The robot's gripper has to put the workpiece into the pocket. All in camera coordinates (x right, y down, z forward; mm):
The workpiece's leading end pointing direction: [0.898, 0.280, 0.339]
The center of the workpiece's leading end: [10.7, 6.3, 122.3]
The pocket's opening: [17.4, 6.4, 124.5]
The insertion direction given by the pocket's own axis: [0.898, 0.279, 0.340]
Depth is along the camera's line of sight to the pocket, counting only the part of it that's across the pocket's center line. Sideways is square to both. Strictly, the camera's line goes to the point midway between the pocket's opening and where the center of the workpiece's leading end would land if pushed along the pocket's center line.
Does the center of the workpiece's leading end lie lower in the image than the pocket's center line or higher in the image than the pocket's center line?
Lower
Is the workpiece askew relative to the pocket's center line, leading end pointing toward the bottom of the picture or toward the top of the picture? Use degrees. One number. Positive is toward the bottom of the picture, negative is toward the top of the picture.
0
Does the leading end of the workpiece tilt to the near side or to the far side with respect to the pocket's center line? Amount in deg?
0°
